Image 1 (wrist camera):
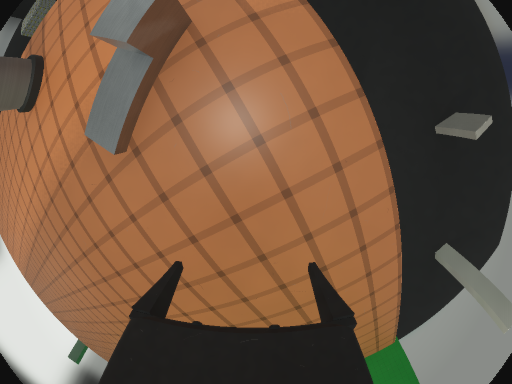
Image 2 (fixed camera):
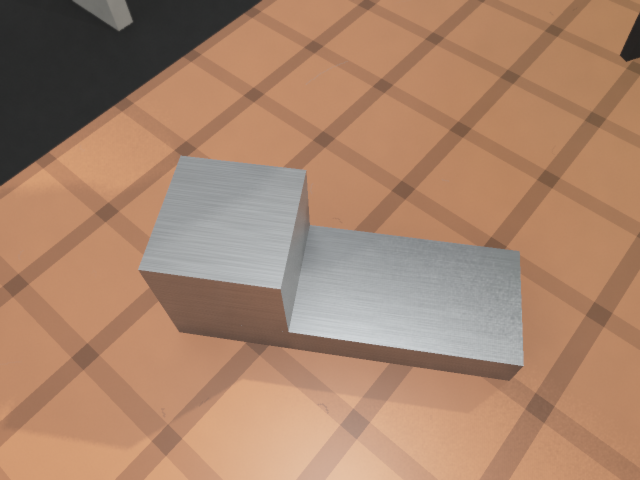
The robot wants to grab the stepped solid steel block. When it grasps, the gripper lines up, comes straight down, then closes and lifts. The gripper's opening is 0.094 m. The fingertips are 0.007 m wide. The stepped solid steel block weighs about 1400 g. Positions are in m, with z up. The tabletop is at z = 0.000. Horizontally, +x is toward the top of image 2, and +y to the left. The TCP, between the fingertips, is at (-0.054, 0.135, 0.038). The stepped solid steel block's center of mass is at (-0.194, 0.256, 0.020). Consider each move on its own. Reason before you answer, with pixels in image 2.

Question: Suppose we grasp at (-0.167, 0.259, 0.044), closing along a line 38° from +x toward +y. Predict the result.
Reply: Open fingertips: (224, 103) and (382, 267)
Their height above the table: 0.044 m
Way in: clear.
The fingers overlap it by 0.008 m from their tips.
They meet a corner or a slope.
That's too steep for friction to hold.
Answer: It slips out as the fingers close.

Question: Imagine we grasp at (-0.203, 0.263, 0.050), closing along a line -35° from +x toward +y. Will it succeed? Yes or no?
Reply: Open fingertips: (178, 377) and (359, 160)
Their height above the table: 0.050 m
Way in: clear.
The fingers overlap it by 0.003 m from their tips.
They meet a corner or a slope.
That's too steep for friction to hold.
Answer: No
